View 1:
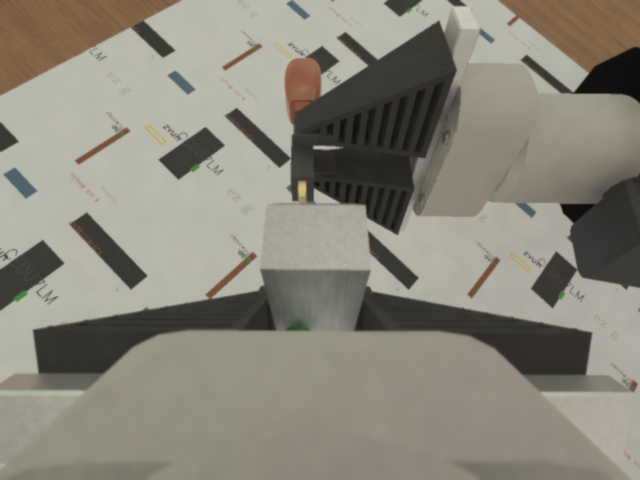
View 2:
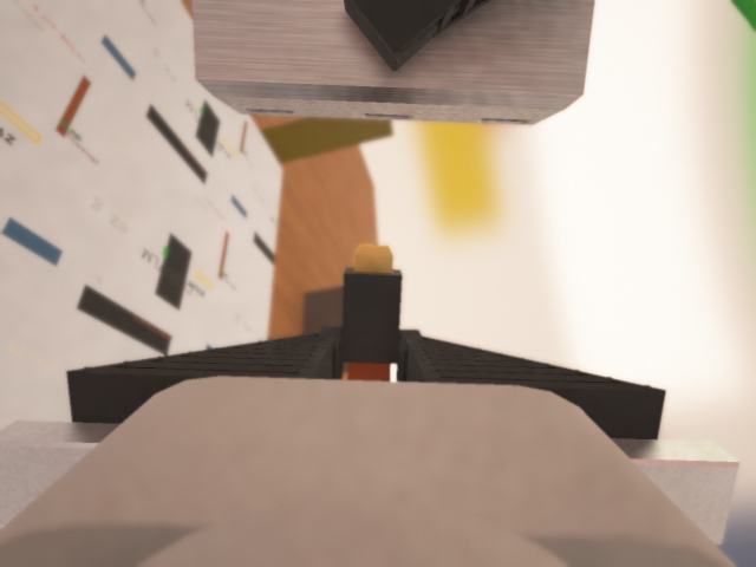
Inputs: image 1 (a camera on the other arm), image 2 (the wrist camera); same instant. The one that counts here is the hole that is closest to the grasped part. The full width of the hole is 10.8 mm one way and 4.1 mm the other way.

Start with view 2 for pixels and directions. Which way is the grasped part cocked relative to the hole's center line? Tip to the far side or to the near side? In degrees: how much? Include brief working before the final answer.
Tip at [374, 245]
30 mm back along its center line: [369, 361]
If it were straight, that would be at [370, 362]
The difference has a component of 0.9 px to the far side
At about 1.46 px/mm, that's 0.9 / 1.46 = 0.6 mm
Its back end leans asin(0.6 / 30) = 1° that way, so its tip points to the near side
Answer: 1° to the near side

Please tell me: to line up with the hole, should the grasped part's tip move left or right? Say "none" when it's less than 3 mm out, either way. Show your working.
Tip at [374, 245], hole at [387, 116]
Gap along the axis ≈ 29.6 mm
Pushed straight in, it lands at [378, 116]
Its miss has a component of 9.0 px left
Scale that way ≈ 4.37 px/mm
Offset = 9.0 / 4.37 = 2.1 mm
Answer: none

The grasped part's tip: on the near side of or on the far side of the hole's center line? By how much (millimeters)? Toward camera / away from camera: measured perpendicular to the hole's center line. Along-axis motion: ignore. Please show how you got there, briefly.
View 2: tip at [374, 245], hole at [387, 116]
View 1: tip at [302, 203], hole at [300, 272]
Let g be the gap along the axis, d the offset away from view 2's camera, and s the offset to the right in view 2
s ≈ -2.1 mm
In view 2 it looks 29.1 mm out along the axis: 0.98 g + 0.18 d = 29.1
In view 1 it looks 0.0 mm across the axis (right is positive): -1.0 d - 0.04 s = 0.0
Solving: g = 29.7 mm, d = 0.1 mm
Answer: 0.1 mm to the far side
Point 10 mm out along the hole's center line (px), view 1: [301, 245]
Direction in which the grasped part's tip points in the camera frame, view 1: [0.02, 0.84, -0.54]
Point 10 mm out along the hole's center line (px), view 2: [385, 162]
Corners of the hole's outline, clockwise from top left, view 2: [363, 113], [411, 115], [410, 119], [364, 117]
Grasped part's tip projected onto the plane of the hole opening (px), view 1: [299, 275]
